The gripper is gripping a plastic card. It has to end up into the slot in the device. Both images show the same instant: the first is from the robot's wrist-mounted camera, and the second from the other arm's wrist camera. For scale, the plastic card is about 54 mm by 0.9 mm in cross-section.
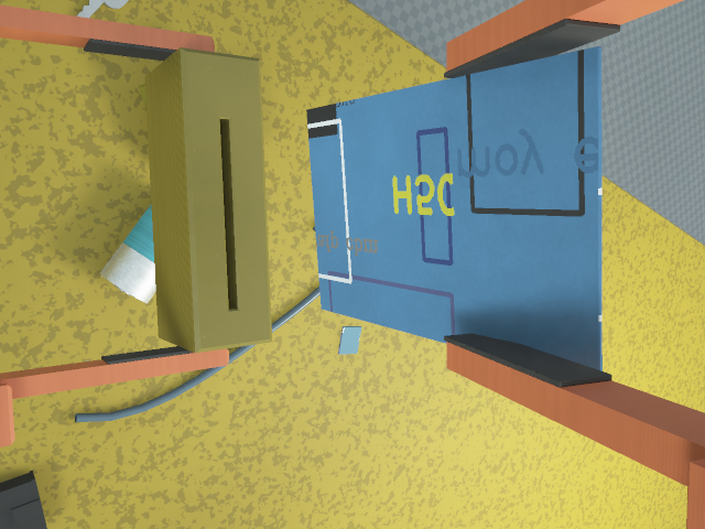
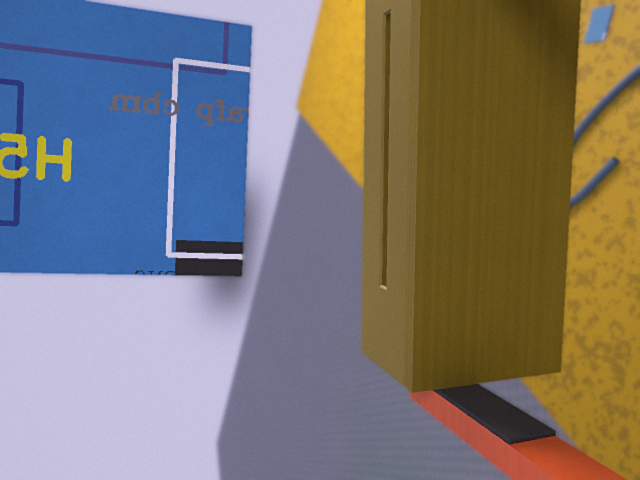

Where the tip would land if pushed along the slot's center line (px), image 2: (359, 153)
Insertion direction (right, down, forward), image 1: [-0.56, -0.02, 0.83]
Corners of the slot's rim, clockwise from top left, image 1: (220, 118), (229, 119), (238, 308), (229, 309)
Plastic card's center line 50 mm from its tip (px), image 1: (443, 216)
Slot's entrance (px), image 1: (229, 214)
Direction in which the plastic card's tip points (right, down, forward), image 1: [-0.59, -0.09, 0.81]
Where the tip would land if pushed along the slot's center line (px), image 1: (272, 215)
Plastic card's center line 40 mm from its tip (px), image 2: (42, 135)
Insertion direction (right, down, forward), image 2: [0.95, -0.04, 0.32]
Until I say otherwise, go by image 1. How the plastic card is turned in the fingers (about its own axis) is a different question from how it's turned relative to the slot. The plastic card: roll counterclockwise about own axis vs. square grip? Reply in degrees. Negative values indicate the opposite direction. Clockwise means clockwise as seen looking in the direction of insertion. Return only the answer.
5
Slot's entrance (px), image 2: (384, 153)
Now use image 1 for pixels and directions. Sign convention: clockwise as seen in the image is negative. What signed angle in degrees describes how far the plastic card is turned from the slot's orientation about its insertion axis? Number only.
5
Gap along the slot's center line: 26.1 mm
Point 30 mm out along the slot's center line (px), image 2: (240, 151)
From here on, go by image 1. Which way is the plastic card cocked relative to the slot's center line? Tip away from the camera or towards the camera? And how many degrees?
Towards, 1°
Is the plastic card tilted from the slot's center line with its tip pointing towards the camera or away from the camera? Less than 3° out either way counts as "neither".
neither
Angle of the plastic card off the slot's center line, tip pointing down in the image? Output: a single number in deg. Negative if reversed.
-4
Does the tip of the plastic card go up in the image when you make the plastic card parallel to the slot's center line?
No
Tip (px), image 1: (315, 211)
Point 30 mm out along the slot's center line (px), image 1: (275, 209)
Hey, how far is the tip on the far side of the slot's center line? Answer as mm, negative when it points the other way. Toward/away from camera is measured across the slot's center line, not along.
13.8
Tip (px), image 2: (247, 151)
